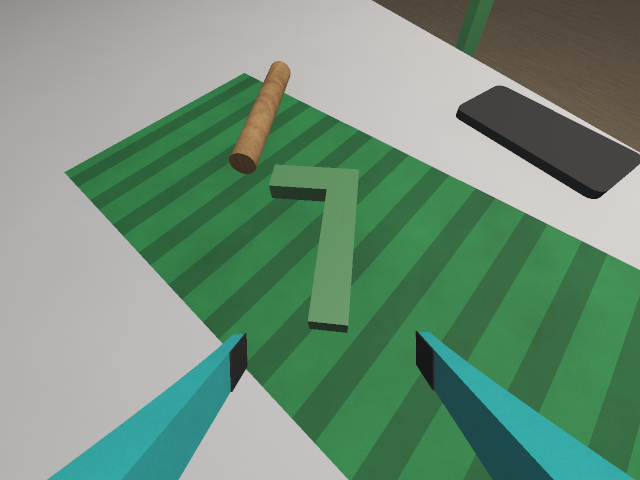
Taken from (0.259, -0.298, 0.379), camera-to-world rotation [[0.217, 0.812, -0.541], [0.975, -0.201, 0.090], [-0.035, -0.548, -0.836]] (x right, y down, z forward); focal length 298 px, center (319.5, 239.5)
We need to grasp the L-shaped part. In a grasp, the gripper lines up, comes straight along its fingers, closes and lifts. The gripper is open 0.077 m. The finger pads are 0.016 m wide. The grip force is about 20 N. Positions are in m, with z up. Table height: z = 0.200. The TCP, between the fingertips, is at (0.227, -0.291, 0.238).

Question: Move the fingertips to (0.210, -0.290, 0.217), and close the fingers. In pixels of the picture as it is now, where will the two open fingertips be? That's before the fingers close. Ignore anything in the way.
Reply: (256, 326) and (396, 325)

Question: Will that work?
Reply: No
